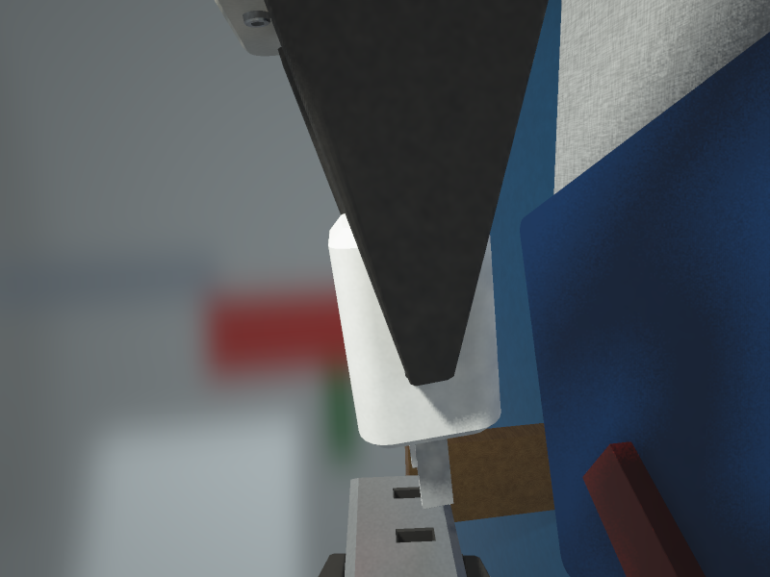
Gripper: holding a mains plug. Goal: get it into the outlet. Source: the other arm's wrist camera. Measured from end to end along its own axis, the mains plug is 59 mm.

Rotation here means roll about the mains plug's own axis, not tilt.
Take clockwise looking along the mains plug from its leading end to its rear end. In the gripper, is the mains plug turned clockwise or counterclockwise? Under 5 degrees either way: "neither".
neither
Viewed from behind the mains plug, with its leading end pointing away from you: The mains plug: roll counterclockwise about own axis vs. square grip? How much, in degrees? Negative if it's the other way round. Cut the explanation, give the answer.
-3
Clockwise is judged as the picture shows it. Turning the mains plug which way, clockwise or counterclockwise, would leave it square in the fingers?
counterclockwise
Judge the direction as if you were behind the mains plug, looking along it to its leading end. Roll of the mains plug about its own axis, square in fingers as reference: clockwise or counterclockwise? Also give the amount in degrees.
3 degrees clockwise
